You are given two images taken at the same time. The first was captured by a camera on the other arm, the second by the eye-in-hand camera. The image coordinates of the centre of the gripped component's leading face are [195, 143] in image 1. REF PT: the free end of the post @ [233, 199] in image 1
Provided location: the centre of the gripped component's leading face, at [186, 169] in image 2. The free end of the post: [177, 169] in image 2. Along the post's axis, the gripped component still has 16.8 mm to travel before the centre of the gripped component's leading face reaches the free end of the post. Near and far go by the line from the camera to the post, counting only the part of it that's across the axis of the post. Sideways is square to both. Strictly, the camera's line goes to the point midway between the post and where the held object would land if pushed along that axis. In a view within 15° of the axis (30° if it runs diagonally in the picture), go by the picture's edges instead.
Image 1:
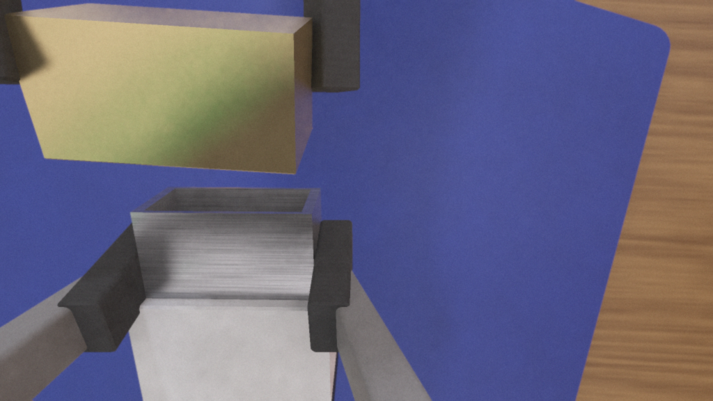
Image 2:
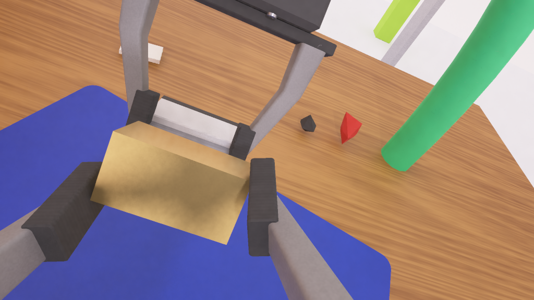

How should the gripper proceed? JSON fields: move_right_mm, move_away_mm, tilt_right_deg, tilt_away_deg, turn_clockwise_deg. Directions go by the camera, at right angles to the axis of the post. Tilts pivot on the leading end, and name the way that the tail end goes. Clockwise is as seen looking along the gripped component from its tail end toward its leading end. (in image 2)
{"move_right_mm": -3.3, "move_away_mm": 10.7, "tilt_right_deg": 4, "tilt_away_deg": 10, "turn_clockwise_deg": 0}

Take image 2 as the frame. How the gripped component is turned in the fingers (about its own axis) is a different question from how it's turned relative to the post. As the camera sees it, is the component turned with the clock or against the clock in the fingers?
with

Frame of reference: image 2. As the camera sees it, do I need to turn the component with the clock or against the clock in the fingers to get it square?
against
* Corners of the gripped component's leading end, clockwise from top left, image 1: [45, 159], [115, 118], [312, 130], [295, 175]
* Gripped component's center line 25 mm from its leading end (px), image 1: [177, 20]
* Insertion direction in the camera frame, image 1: [0.00, 0.95, 0.32]
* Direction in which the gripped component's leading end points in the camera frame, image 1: [-0.06, 0.88, 0.48]
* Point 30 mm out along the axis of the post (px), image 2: [162, 204]
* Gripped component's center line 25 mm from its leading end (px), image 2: [173, 190]
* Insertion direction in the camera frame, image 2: [-0.07, -0.38, 0.92]
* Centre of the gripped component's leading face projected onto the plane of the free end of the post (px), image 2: [192, 153]
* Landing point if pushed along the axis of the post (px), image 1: [204, 214]

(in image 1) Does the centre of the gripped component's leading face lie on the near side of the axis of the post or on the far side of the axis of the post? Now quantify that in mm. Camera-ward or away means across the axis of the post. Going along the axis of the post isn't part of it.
Near side, 9 mm

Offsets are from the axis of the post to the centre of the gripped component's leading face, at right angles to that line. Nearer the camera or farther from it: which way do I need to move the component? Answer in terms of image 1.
Farther from it.
